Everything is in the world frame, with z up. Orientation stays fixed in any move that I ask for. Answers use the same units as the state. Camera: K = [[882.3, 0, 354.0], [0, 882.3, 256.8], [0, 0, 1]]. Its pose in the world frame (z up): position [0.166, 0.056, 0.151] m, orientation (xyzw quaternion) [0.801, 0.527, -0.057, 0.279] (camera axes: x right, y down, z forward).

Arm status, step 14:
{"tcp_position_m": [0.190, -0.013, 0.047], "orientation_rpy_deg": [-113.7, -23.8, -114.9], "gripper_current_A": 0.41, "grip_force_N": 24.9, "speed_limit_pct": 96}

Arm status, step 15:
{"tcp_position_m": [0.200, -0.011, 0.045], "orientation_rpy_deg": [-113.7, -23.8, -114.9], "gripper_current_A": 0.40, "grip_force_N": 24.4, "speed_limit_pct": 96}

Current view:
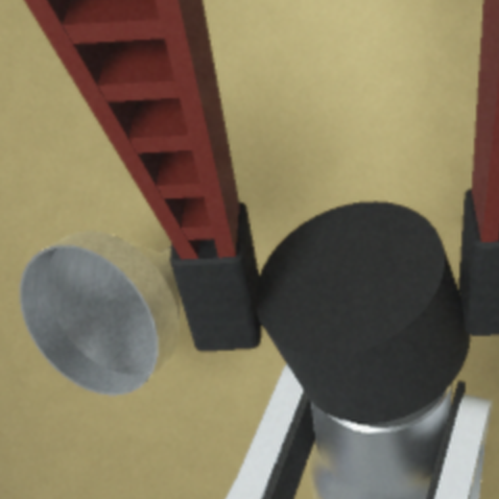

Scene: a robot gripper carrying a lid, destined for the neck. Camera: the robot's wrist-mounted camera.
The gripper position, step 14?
[0.190, -0.013, 0.047]

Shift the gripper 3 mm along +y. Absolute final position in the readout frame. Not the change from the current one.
[0.200, -0.008, 0.045]
